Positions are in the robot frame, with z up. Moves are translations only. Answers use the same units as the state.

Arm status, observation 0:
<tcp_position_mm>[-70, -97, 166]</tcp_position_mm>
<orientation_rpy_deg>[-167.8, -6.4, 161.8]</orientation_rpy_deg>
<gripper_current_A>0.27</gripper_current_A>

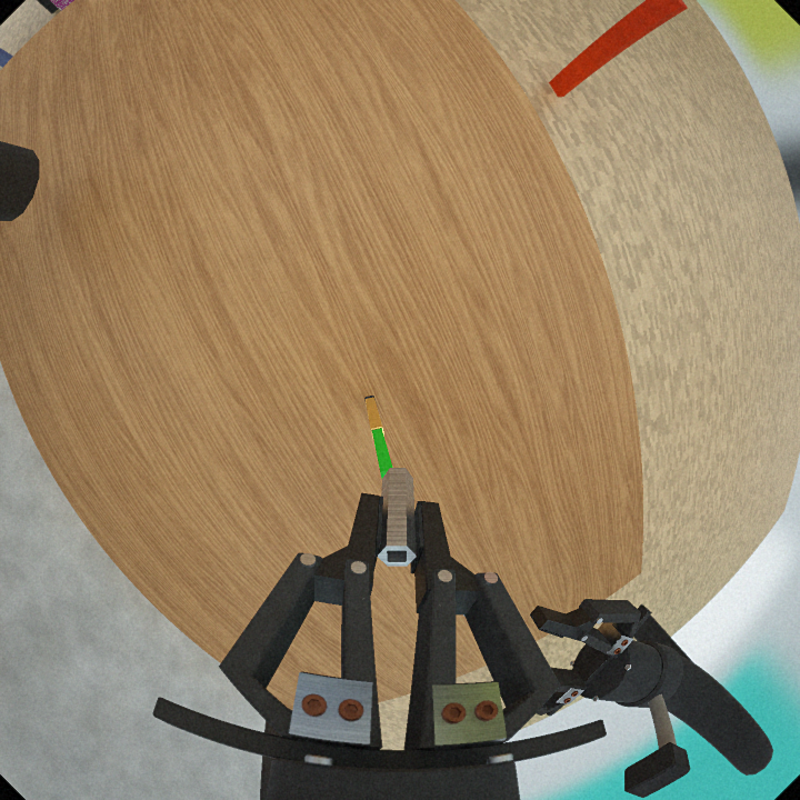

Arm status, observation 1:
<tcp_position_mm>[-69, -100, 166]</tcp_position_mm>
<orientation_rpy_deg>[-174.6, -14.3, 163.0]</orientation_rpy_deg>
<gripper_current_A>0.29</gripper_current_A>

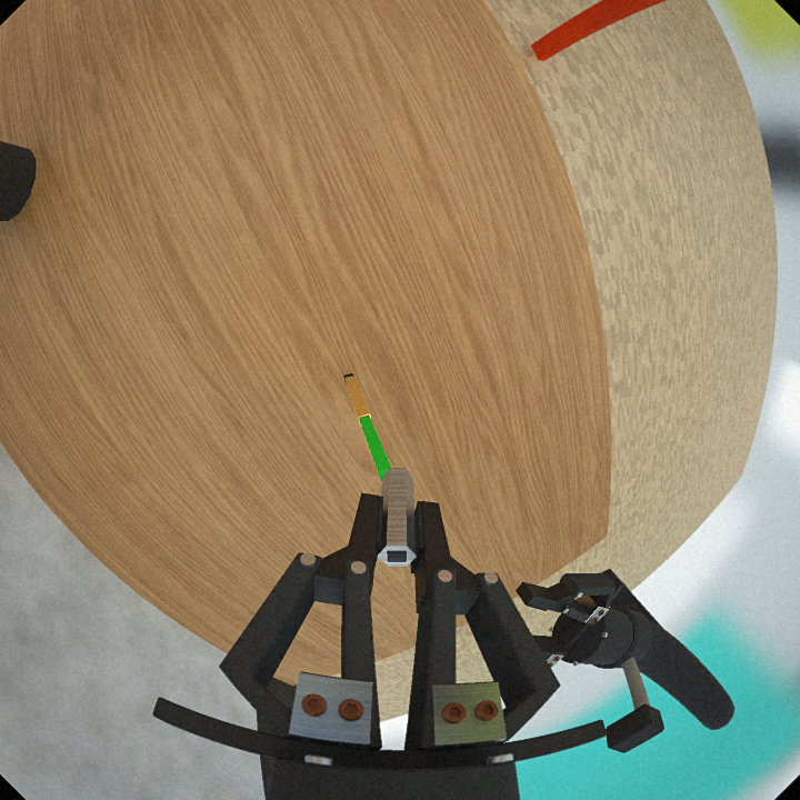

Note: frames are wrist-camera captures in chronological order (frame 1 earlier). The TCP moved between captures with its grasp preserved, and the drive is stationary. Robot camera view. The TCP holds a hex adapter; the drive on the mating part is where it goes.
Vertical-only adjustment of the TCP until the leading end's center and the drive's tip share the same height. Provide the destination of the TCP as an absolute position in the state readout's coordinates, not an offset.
[-69, -100, 159]
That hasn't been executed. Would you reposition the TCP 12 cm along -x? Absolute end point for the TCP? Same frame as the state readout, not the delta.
[-189, -100, 166]
